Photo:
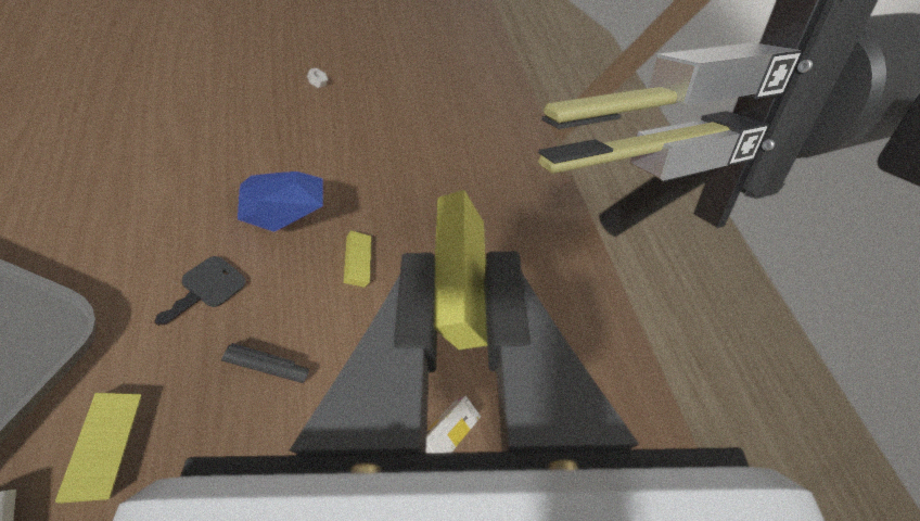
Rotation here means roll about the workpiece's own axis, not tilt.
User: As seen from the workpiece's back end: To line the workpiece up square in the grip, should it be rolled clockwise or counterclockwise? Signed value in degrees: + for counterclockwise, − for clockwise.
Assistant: -22.7
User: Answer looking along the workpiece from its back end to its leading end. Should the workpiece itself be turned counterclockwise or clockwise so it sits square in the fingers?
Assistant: Clockwise
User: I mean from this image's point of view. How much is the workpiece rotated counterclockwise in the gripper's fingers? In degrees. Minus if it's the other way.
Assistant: +22.7
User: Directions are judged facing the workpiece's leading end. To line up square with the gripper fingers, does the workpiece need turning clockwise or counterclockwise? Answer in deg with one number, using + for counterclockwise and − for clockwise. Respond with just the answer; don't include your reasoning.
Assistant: +22.7
